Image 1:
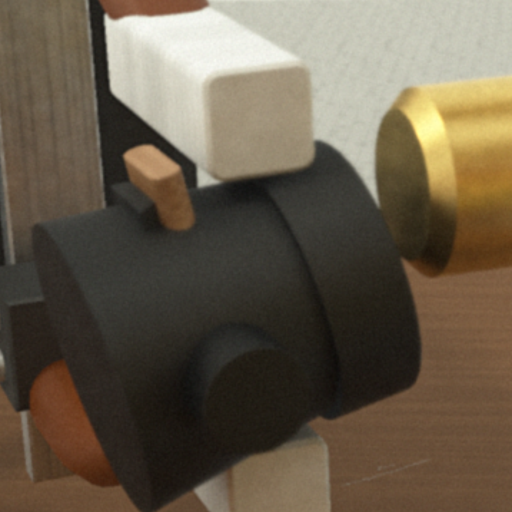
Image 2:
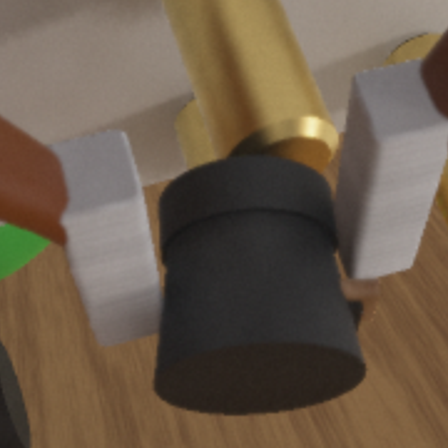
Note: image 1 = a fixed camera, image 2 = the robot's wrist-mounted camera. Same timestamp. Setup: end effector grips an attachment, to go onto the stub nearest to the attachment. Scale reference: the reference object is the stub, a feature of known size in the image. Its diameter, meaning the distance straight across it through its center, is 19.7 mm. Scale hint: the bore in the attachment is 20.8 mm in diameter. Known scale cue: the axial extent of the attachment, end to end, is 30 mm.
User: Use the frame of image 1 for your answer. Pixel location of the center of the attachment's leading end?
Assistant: [360, 264]
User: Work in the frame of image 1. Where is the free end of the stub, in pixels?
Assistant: [401, 185]
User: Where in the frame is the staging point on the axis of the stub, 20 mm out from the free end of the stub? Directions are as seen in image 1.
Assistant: [214, 208]
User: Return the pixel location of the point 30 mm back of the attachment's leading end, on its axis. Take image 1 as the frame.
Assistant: [91, 369]
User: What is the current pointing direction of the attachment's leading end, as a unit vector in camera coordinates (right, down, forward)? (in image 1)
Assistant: [0.90, -0.35, 0.24]
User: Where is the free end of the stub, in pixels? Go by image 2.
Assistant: [284, 167]
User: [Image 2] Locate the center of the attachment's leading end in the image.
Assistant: [245, 201]
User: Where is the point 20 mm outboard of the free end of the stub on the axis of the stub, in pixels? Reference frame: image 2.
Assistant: [325, 271]
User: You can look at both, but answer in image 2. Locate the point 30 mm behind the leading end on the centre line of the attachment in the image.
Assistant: [260, 380]
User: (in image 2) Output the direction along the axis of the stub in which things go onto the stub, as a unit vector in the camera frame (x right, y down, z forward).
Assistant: [-0.29, -0.86, 0.43]
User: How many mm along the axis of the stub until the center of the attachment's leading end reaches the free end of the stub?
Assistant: 4.5 mm
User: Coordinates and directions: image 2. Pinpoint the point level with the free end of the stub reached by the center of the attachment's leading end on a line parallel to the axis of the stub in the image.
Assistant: [237, 179]
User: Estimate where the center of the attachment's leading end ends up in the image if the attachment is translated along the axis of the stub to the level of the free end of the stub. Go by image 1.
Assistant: [401, 259]
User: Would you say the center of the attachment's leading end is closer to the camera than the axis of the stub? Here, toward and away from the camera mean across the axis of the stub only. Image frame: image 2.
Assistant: Yes
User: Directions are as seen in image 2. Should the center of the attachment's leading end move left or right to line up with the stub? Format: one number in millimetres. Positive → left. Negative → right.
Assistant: -7.8
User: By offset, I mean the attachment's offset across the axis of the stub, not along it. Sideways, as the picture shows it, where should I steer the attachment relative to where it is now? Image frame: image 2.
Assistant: Further right
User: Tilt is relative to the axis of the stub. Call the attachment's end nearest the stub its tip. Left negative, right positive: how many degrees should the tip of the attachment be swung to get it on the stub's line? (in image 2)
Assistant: -13°
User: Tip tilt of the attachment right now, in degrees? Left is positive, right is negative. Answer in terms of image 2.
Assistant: -13°
